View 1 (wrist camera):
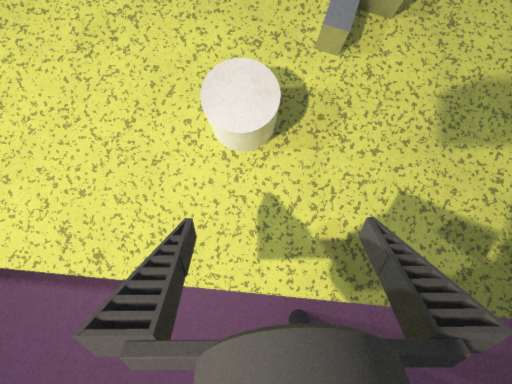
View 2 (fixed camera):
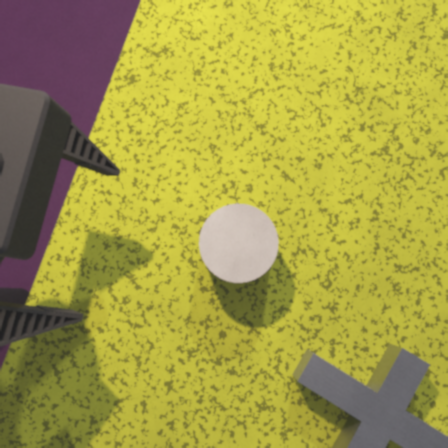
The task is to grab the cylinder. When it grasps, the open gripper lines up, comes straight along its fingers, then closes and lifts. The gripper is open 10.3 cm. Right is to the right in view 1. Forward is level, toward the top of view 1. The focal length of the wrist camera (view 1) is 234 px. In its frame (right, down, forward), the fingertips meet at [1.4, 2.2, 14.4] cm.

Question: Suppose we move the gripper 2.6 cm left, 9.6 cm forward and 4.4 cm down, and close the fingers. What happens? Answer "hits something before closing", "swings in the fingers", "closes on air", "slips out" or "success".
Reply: success

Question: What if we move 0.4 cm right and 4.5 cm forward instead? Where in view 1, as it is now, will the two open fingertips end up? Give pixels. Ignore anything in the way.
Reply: [202, 156] and [364, 156]

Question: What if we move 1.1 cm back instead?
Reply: [194, 245] and [363, 244]

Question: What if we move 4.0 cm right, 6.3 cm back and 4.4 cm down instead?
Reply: [259, 308] and [393, 307]

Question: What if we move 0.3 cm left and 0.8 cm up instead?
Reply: [186, 228] and [364, 227]

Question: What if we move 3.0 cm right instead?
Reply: [243, 227] and [409, 226]

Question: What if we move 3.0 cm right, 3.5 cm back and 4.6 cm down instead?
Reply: [245, 270] and [375, 269]

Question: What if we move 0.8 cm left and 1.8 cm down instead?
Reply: [190, 227] and [339, 226]

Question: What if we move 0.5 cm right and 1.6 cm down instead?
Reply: [207, 226] and [358, 225]
